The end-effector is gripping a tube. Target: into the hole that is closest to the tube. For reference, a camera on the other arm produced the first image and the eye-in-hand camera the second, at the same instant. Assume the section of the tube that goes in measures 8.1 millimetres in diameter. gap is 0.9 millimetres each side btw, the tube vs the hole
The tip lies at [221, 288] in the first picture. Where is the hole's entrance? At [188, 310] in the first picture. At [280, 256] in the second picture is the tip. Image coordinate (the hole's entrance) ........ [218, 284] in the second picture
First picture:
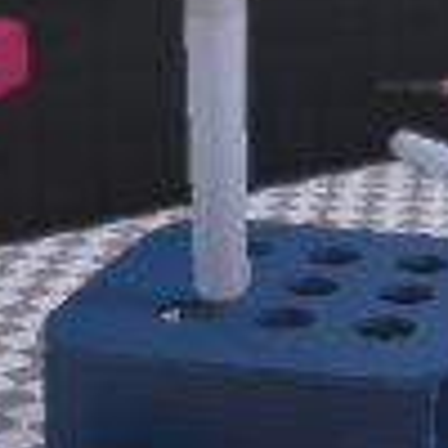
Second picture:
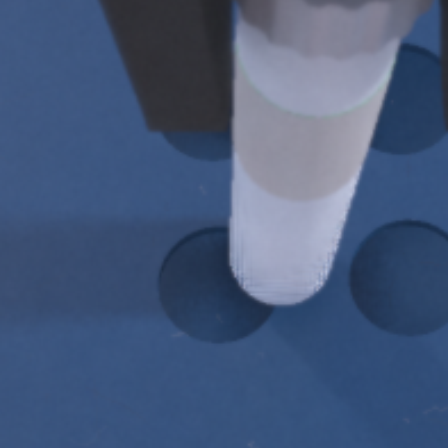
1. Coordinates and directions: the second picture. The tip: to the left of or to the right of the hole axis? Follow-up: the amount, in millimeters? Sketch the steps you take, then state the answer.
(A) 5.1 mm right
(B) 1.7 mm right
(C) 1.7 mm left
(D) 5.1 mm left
Tip at [280, 256], hole at [218, 284]
Gap along the axis ≈ 3.6 mm
Pushed straight in, it lands at [281, 269]
Its miss has a component of 63.3 px to the right
Scale that way ≈ 12.33 px/mm
Offset = 63.3 / 12.33 = 5.1 mm
Answer: A
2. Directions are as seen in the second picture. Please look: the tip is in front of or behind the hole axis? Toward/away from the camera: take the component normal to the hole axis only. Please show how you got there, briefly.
The second picture: tip at [280, 256], hole at [218, 284]
The first picture: tip at [221, 288], hole at [188, 310]
Let g be the gap along the axis, d the offset away from the second picture's camera, and s the offset to the right in the second picture
s ≈ 5.1 mm
In the second picture it looks 1.6 mm out along the axis: 0.28 g + 0.96 d - 0.05 s = 1.6
In the first picture it looks 3.1 mm out along the axis: 0.94 g + 0.33 d - 0.1 s = 3.1
Solving: g = 3.5 mm, d = 0.9 mm
Answer: behind
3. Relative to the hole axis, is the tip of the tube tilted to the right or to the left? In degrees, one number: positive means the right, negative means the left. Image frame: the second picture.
-1
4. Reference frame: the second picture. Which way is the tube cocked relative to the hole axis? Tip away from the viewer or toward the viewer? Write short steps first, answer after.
Tip at [280, 256]
50 mm back along its center line: [304, 112]
If it were straight, that would be at [273, 7]
The difference has a component of 104.7 px toward the viewer
At about 16.17 px/mm, that's 104.7 / 16.17 = 6.5 mm
Its back end leans asin(6.5 / 50) = 7° that way, so its tip points away from the viewer
Answer: away
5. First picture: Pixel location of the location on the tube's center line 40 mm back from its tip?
[215, 39]
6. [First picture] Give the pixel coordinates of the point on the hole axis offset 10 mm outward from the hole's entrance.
[186, 248]
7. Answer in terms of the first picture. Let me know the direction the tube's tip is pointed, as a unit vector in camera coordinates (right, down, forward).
[-0.02, 0.92, 0.39]
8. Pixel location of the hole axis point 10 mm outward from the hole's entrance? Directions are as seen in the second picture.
[214, 248]
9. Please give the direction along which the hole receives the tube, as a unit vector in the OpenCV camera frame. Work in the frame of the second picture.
[-0.02, 0.23, 0.97]
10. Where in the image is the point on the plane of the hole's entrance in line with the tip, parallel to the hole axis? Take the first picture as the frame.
[221, 310]
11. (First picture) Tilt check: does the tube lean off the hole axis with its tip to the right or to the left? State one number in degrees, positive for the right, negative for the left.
1
